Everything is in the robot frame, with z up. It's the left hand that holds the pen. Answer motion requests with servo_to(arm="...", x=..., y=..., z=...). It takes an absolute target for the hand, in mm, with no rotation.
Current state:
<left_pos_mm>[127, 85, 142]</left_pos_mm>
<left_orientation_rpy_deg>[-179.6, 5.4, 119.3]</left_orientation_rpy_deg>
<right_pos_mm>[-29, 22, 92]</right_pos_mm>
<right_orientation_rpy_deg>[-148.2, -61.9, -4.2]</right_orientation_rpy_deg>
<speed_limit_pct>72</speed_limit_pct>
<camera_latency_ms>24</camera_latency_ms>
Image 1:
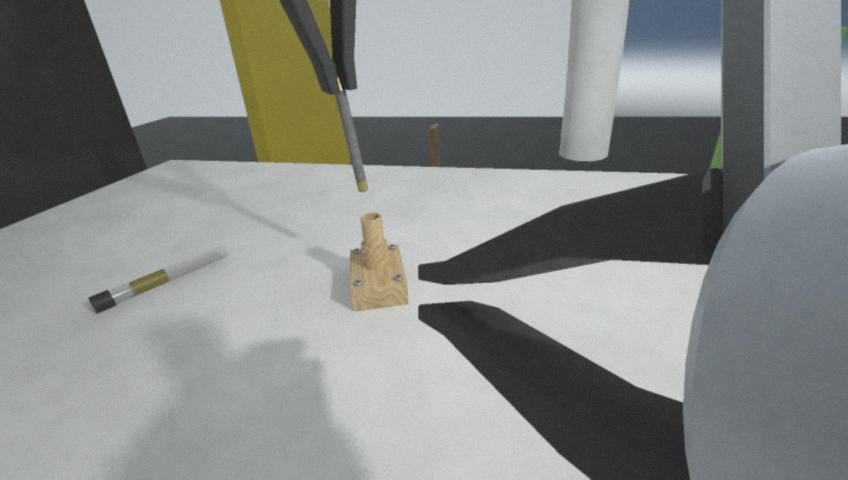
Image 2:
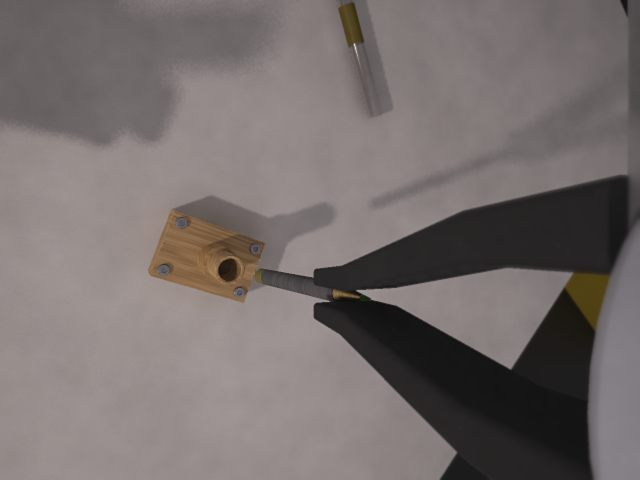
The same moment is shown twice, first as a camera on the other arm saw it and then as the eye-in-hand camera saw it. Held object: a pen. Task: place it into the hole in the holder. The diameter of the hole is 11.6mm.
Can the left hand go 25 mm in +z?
servo_to(arm="left", x=127, y=85, z=167)
